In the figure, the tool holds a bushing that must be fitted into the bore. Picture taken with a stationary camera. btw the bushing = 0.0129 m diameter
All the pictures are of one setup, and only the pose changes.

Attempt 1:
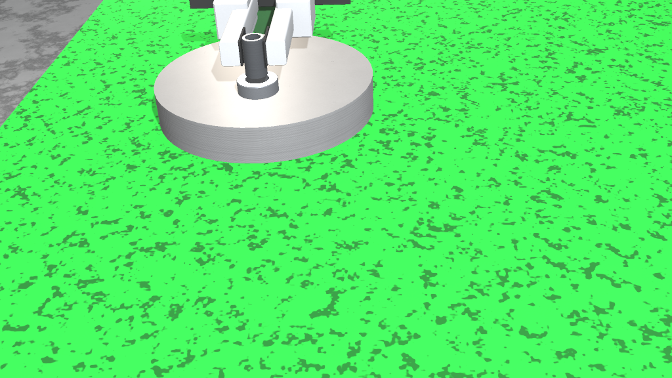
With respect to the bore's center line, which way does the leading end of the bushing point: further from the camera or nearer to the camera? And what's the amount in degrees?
0°
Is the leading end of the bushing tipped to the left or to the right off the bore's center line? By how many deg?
0°
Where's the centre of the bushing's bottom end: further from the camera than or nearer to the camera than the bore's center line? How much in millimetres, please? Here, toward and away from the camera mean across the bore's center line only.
0.0 mm
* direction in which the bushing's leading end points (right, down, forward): [0.04, 0.84, 0.54]
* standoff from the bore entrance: 2.9 mm

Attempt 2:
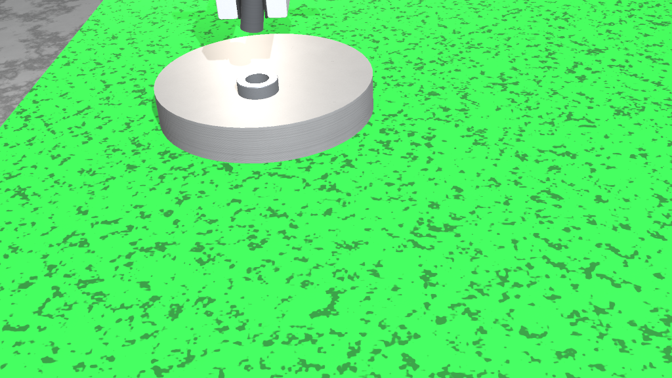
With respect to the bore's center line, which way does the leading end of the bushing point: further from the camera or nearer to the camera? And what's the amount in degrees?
further, 1°
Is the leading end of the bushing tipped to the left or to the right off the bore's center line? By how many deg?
left, 8°
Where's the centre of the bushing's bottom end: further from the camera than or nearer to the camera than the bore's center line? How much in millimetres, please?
further, 0.1 mm
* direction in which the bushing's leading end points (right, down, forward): [-0.10, 0.83, 0.54]
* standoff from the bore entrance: 30.8 mm
